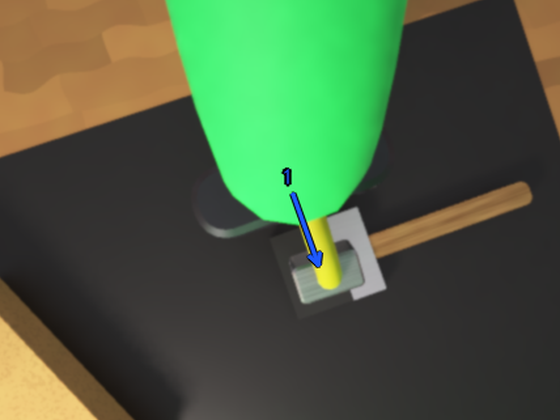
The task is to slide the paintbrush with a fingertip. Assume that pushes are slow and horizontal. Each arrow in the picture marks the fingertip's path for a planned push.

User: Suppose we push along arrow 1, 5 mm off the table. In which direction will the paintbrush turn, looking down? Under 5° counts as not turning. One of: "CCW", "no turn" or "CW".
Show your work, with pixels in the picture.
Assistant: The push goes from [293, 194] to [318, 264].
In the picture, it goes mostly down.
The center of mass is at [370, 247].
The push's line passes left of the center of mass.
Pushing down, left of the center of mass, turns it counterclockwise.
Answer: CCW
